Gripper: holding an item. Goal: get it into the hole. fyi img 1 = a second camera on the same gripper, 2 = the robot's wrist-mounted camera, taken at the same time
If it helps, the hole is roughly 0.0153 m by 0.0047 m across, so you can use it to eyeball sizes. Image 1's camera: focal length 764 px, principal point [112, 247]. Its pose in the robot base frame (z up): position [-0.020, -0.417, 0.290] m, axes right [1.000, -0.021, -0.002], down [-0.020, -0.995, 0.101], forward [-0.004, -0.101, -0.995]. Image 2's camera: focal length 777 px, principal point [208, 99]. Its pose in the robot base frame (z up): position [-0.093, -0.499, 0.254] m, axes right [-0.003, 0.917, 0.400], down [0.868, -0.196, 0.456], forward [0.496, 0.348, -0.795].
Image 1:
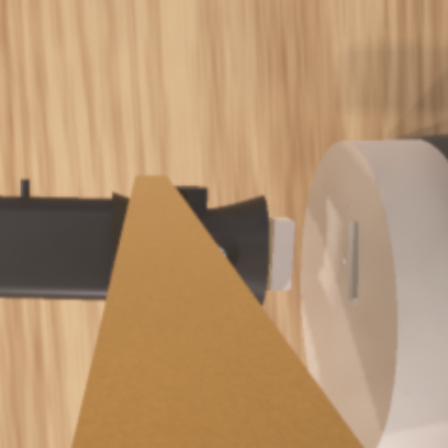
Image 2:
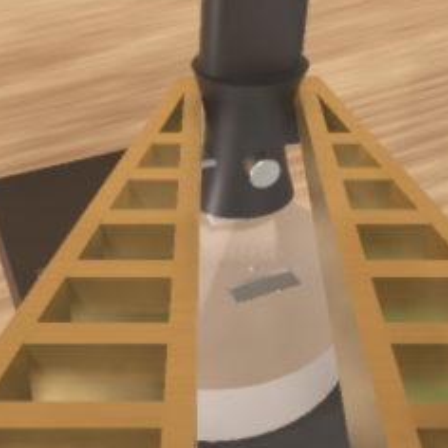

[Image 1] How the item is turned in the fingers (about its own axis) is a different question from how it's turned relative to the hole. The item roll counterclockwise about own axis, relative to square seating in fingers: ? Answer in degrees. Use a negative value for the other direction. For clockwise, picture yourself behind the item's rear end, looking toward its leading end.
+20
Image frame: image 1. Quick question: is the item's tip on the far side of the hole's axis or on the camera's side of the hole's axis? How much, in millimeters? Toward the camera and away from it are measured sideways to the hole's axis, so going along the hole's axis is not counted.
14 mm to the far side
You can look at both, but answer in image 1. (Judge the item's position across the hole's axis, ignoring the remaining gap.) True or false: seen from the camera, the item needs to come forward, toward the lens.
True
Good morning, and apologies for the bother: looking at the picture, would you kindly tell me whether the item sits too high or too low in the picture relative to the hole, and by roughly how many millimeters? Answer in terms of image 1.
Too high, by 2 mm
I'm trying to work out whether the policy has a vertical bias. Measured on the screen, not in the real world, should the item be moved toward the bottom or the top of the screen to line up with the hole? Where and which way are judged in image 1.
Bottom
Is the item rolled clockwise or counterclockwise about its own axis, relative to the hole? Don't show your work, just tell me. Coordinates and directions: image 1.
clockwise
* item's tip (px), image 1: [290, 254]
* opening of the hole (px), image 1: [353, 261]
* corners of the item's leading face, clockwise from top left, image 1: [290, 219], [294, 222], [290, 289], [286, 284]
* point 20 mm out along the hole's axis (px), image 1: [250, 263]
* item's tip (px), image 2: [239, 214]
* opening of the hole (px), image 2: [265, 284]
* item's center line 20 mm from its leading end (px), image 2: [244, 140]
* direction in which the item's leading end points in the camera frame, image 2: [-0.04, 0.88, 0.48]
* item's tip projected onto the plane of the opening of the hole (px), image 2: [238, 245]
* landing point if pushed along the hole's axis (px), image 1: [332, 253]
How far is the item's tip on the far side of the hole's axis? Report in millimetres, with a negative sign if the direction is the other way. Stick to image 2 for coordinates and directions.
+13
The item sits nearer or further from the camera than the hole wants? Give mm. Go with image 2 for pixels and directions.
Further, 13 mm.
